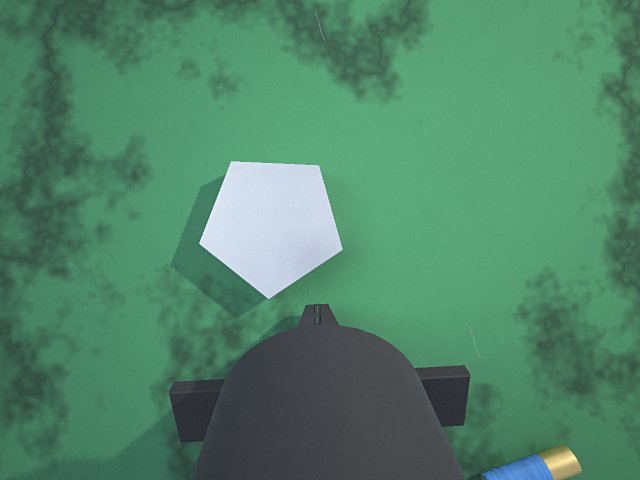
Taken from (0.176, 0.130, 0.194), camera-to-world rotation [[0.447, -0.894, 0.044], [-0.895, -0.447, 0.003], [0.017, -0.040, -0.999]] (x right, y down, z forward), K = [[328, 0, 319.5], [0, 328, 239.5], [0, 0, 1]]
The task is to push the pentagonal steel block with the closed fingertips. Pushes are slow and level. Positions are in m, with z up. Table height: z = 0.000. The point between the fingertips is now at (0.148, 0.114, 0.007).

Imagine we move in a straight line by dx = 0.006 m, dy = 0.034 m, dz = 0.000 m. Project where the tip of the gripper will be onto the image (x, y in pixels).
(269, 274)

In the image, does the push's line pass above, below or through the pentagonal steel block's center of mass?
Below it

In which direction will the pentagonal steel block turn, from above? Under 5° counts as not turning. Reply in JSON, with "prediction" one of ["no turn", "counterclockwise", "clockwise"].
{"prediction": "clockwise"}
